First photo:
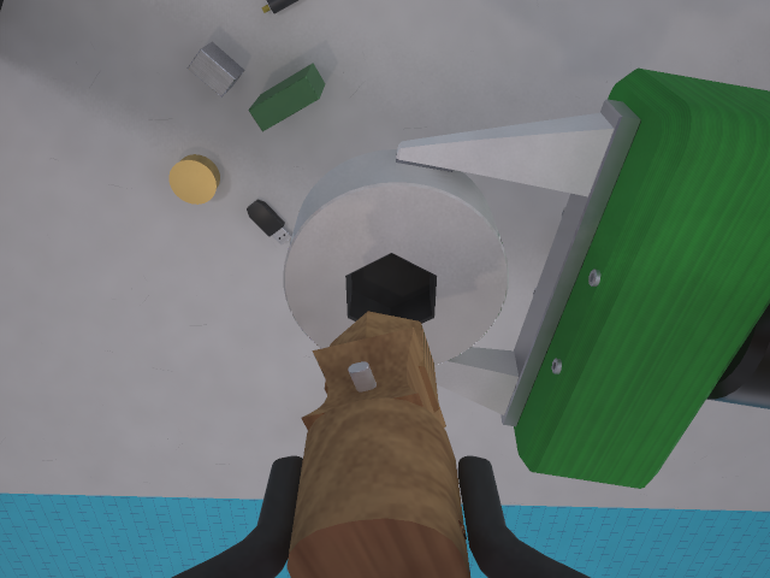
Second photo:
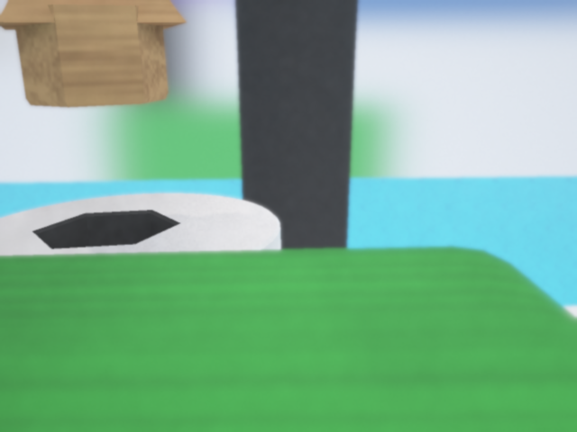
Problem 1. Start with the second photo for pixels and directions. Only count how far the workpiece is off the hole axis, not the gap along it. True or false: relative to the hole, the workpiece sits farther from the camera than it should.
True
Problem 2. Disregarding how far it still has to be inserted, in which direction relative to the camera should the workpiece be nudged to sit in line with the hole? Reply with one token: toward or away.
toward
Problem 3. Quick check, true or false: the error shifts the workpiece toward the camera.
False
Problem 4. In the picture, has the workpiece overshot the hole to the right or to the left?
It has overshot to the right.
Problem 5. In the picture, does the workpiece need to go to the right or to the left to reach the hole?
It needs to go to the left.
